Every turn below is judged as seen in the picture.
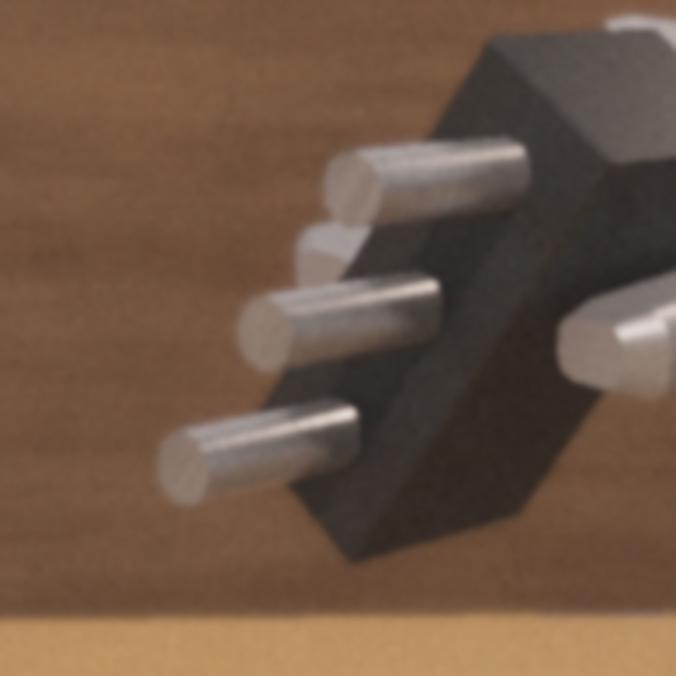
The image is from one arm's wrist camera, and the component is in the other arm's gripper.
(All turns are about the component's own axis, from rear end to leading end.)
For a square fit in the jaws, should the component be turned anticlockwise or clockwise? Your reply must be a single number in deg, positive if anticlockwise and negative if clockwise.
32
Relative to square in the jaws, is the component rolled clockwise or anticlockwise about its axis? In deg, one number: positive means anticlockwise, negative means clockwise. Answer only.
-32
